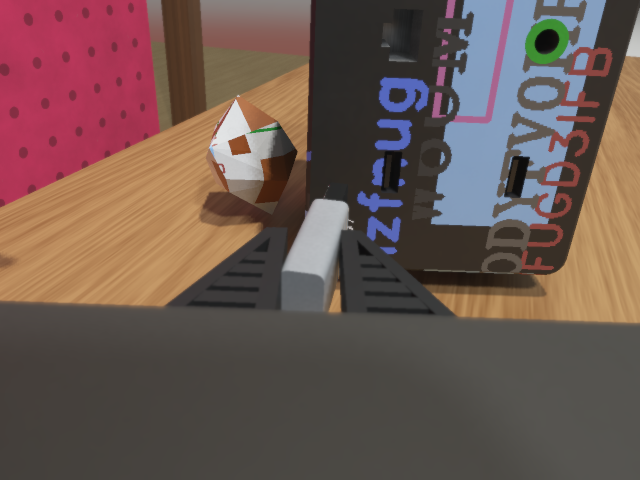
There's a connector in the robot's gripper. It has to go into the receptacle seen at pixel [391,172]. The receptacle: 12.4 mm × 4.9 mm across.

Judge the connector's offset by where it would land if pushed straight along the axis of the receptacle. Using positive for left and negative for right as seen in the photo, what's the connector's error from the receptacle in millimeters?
+15.2 mm
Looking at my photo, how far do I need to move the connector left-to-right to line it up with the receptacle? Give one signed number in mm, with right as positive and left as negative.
+15.2 mm
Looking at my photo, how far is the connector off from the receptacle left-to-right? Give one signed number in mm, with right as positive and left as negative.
-15.2 mm
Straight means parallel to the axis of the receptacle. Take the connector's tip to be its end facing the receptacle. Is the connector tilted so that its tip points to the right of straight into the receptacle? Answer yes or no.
yes
